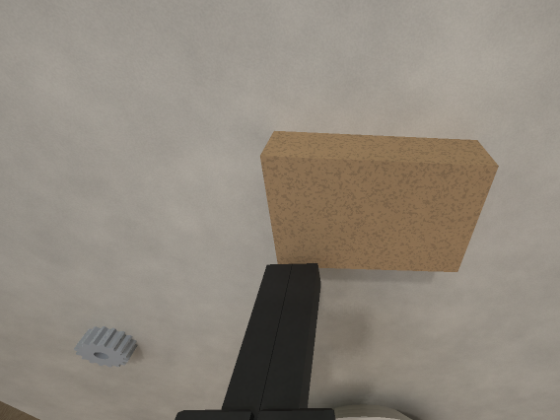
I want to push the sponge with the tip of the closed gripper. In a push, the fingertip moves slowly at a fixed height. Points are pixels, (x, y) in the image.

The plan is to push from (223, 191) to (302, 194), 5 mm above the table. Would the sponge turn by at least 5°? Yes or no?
No
